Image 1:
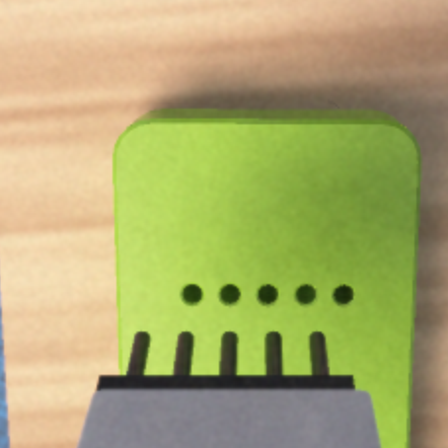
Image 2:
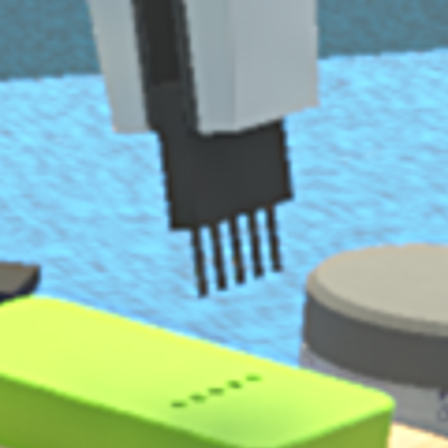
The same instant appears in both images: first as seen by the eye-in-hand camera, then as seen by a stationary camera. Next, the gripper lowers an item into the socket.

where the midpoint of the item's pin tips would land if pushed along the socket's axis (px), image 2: [233, 385]
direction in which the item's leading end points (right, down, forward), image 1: [0.00, -0.45, 0.89]
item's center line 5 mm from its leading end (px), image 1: [228, 362]
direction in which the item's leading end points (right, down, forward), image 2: [0.14, 0.98, 0.16]
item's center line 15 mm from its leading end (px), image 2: [229, 193]
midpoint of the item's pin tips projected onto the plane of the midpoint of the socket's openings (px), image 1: [234, 294]
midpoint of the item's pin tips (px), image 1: [229, 338]
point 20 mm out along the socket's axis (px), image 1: [269, 346]

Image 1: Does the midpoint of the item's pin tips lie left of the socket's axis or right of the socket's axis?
left

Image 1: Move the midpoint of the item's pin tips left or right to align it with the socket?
right
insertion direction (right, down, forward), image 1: [0.01, -0.23, 0.97]
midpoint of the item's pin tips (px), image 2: [240, 284]
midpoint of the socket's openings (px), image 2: [216, 391]
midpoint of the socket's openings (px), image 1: [268, 294]

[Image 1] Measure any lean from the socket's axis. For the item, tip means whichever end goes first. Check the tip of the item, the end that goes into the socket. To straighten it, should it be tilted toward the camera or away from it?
Away from it

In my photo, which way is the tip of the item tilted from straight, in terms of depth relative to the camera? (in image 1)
Toward the camera

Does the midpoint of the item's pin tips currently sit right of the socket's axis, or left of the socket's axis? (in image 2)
right

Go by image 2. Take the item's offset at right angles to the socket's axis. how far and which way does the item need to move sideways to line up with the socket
2.6 mm left
